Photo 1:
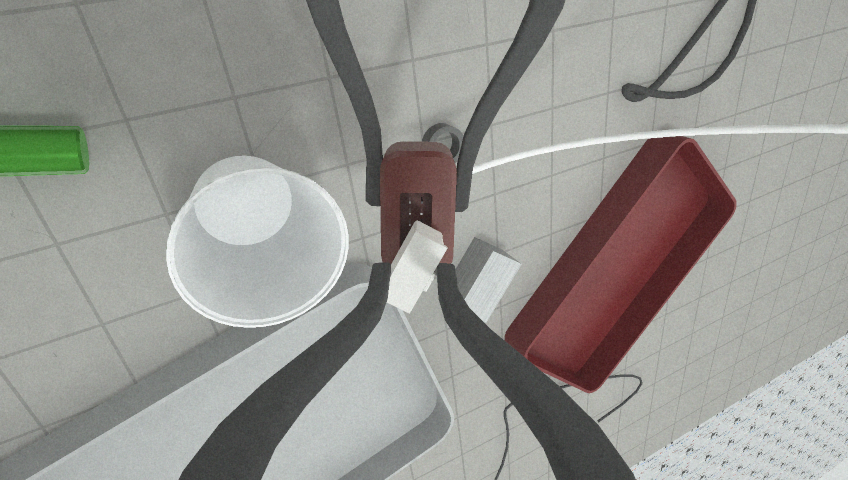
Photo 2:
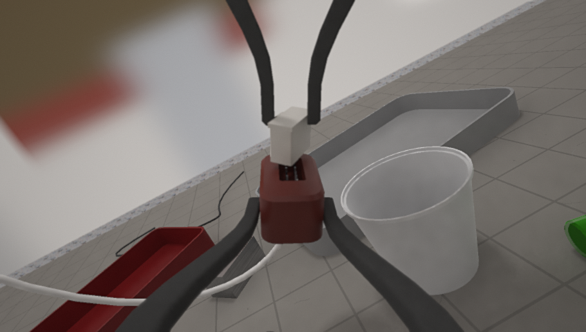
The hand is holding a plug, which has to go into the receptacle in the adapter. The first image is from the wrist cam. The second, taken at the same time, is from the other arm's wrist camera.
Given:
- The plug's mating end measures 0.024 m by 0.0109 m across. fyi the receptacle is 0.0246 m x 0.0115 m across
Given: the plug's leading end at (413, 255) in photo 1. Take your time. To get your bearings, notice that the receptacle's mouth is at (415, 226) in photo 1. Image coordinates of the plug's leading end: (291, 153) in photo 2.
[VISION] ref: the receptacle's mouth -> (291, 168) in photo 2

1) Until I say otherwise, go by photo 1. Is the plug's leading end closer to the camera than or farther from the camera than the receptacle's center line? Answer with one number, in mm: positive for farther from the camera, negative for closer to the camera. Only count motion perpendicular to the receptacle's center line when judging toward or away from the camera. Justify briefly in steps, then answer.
Photo 1: leading end at (413, 255), receptacle at (415, 226)
Photo 2: leading end at (291, 153), receptacle at (291, 168)
Let g be the gap along the axis, d the offset away from photo 1's camera, and s the offset to the right in photo 1
s ≈ -0.4 mm
In photo 1 it looks 10.2 mm out along the axis: 0.32 g + 0.95 d = 10.2
In photo 2 it looks 7.1 mm out along the axis: 0.9 g + 0.43 d - 0.02 s = 7.1
Solving: g = 3.3 mm, d = 9.6 mm
Answer: 9.6

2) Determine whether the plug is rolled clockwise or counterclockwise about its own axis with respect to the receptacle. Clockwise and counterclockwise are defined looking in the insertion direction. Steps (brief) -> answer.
Across its leading end, its midline runs from (400, 248) to (427, 261)
Matched to the receptacle, that would run from (398, 254) to (428, 255)
So it's rolled about 27° clockwise
Answer: clockwise

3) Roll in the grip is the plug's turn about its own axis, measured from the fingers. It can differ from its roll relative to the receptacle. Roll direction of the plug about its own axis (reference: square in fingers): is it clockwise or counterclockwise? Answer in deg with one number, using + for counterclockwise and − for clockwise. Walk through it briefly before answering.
Across its leading end, its midline runs from (400, 248) to (427, 261)
Square in the fingers, that would run from (398, 254) to (428, 255)
So it's rolled about 27° clockwise
Answer: -27

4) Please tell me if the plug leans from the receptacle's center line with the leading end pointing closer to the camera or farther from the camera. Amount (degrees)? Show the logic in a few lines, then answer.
Leading end at (413, 255)
10 mm back along its center line: (413, 264)
If it were straight, that would be at (413, 266)
The difference has a component of 1.8 px closer to the camera
At about 2.72 px/mm, that's 1.8 / 2.72 = 0.7 mm
Its rear end leans asin(0.7 / 10) = 4° that way, so its leading end points farther from the camera
Answer: farther, 4°
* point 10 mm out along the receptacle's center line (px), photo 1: (415, 236)
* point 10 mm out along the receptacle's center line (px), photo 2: (291, 148)
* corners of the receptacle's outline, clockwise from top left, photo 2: (278, 158), (301, 157), (306, 180), (279, 181)
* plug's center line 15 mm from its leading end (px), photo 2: (291, 124)
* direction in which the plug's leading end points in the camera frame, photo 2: [-0.02, 0.88, 0.47]
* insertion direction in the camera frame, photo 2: [-0.01, 0.91, 0.41]
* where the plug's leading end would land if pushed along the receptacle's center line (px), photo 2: (291, 159)
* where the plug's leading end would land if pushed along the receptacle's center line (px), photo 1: (413, 251)
